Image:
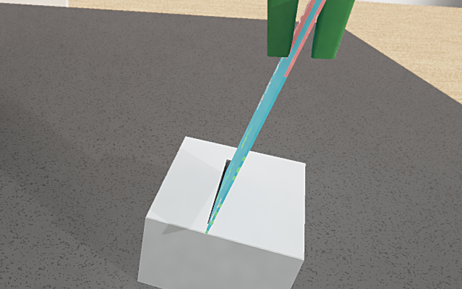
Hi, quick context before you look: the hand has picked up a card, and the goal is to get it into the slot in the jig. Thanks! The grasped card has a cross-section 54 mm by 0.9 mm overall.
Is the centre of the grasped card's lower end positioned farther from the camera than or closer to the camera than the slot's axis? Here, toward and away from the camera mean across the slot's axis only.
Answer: closer
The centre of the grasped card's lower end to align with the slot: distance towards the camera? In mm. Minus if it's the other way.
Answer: -14
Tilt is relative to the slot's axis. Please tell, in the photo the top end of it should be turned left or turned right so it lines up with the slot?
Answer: left
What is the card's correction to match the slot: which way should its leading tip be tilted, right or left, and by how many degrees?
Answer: Right, 10.2 degrees
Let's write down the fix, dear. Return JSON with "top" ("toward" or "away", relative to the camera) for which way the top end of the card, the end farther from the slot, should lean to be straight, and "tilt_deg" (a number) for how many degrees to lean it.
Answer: {"top": "toward", "tilt_deg": 4.4}
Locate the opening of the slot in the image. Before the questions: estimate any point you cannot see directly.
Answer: [220, 188]
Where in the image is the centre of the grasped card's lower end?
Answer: [217, 199]
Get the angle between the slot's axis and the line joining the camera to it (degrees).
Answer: 56.5
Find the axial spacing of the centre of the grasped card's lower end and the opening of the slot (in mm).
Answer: 3
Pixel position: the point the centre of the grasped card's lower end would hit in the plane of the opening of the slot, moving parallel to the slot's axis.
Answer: [215, 205]
